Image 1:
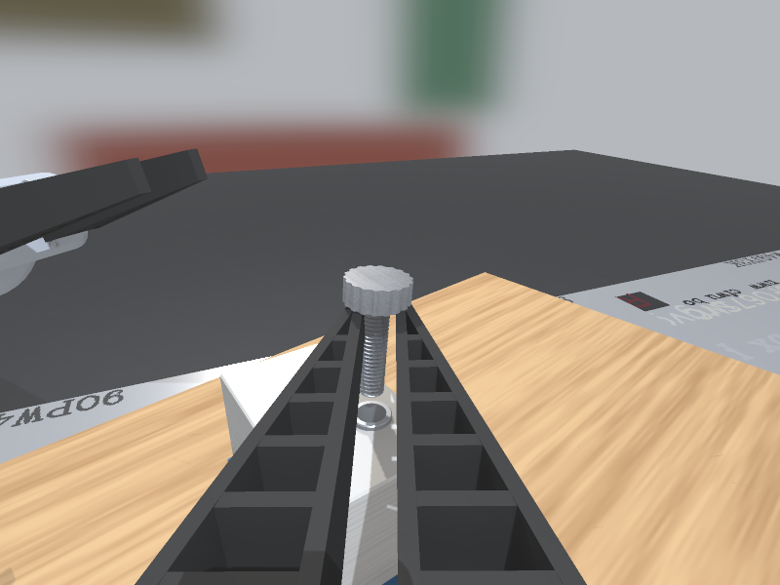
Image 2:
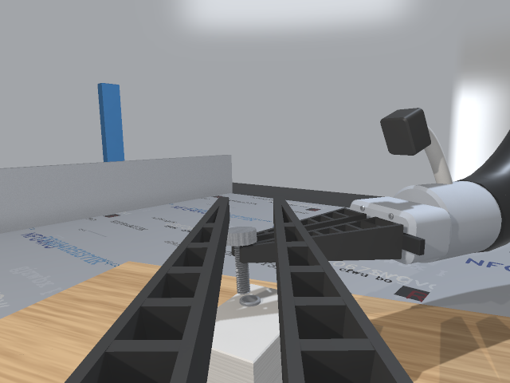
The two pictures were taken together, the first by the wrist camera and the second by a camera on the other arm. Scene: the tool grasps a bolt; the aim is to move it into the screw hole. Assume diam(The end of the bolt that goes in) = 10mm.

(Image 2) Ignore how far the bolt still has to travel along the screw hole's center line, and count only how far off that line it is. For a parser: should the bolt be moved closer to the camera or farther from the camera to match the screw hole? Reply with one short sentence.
It should be moved farther from the camera.

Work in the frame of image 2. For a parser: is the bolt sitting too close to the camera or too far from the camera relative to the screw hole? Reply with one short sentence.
It is too close to the camera.

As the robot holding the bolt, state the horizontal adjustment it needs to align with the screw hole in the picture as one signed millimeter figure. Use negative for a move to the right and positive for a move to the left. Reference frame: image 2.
-4.5 mm

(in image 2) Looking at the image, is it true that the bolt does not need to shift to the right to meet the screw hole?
No

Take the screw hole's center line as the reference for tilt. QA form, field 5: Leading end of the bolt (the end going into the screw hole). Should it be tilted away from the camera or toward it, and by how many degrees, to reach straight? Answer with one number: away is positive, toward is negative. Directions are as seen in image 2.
3°

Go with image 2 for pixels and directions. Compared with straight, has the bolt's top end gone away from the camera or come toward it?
Away

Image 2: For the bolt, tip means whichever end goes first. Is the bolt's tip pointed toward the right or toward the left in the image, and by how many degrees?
Toward the right, 3°

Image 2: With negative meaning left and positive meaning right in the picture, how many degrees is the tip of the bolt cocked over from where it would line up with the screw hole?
3°
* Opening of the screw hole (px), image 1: (371, 412)
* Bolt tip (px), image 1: (370, 390)
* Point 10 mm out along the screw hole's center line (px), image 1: (371, 390)
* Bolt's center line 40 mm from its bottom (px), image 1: (377, 293)
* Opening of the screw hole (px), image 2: (249, 299)
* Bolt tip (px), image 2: (243, 292)
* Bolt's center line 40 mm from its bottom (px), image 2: (240, 238)
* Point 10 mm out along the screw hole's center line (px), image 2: (249, 286)
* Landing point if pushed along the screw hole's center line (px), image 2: (243, 300)
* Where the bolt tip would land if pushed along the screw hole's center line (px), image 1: (371, 404)
